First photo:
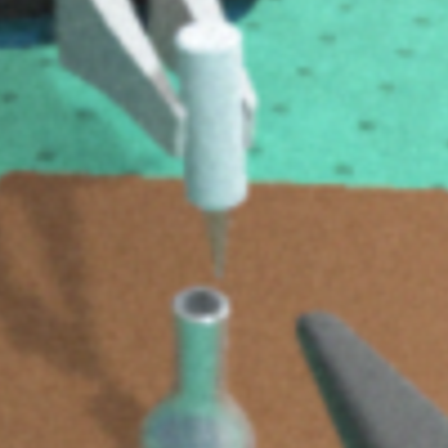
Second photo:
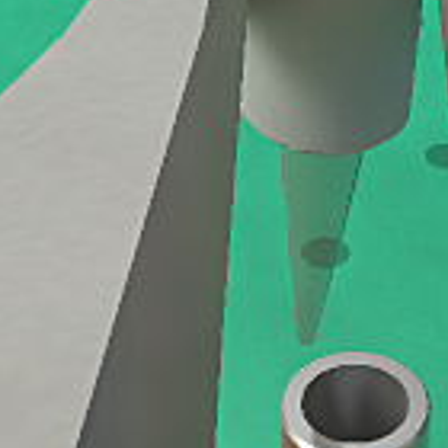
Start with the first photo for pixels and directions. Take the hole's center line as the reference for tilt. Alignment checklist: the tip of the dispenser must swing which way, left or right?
left

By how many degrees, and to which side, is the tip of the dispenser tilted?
4° to the right

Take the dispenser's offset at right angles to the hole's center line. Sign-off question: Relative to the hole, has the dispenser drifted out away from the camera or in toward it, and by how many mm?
Out away from the camera, 1.2 mm

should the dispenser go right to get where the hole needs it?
no

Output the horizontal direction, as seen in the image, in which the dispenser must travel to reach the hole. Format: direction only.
left

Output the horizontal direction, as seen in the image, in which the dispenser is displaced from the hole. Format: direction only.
right
